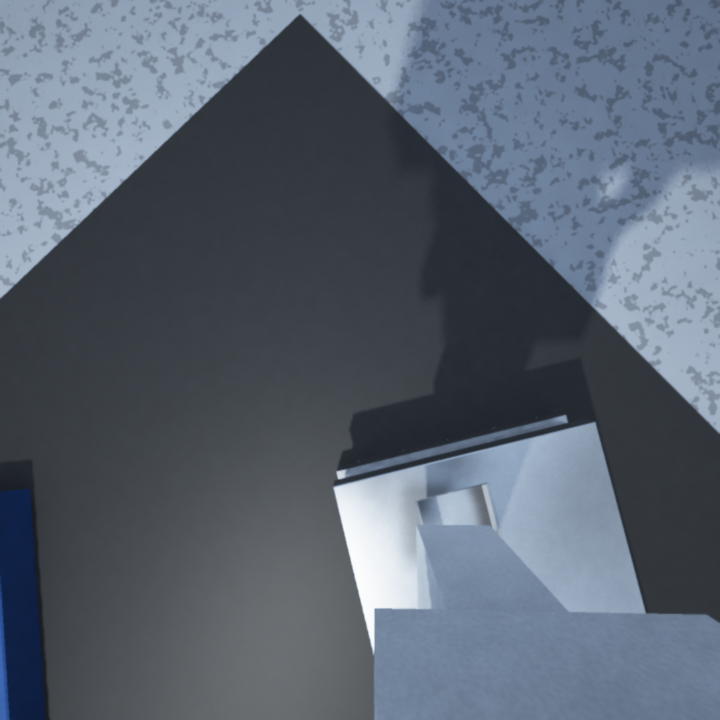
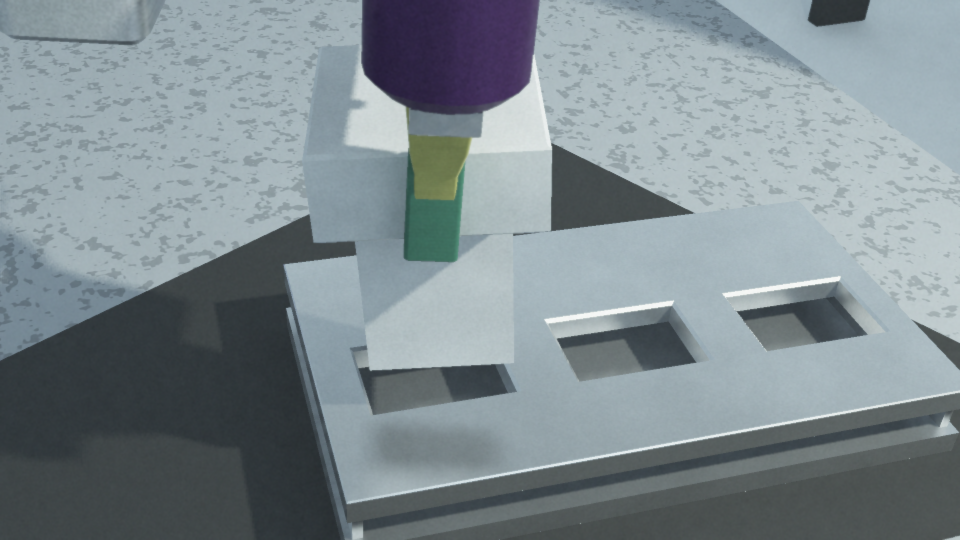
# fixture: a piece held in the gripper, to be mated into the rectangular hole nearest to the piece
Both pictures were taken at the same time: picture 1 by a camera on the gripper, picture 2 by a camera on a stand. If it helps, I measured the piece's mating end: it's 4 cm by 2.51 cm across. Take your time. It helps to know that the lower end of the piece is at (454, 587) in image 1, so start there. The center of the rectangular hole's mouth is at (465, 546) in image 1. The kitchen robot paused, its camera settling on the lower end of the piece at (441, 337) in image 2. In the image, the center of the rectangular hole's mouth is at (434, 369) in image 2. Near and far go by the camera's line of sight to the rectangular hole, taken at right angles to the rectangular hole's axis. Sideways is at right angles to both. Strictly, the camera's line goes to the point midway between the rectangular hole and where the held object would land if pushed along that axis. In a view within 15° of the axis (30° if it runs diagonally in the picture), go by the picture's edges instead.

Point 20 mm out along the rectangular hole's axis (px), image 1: (485, 580)
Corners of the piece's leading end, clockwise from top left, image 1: (416, 524), (489, 525), (494, 652), (418, 651)
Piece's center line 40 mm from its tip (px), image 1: (506, 704)
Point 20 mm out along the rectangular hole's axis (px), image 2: (436, 317)
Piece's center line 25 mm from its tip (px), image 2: (436, 267)
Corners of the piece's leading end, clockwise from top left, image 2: (372, 312), (508, 305), (514, 363), (369, 370)
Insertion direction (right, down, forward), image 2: [-0.05, 0.81, 0.59]
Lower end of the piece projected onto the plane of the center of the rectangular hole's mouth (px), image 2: (438, 393)
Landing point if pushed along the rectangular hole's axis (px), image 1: (439, 550)

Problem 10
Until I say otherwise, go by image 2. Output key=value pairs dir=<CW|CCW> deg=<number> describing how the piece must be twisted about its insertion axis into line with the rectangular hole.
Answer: dir=CCW deg=14

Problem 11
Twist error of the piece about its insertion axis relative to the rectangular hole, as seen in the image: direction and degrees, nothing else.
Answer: clockwise 14°

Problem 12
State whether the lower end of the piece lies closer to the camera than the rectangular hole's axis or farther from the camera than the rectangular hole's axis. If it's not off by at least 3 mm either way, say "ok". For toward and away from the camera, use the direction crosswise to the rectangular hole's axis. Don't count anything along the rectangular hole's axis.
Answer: Closer

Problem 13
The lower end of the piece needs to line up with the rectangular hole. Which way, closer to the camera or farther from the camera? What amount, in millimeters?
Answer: Farther, 10.8 mm

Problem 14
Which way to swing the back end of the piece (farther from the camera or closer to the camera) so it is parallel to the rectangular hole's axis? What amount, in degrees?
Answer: Farther, 1 degree
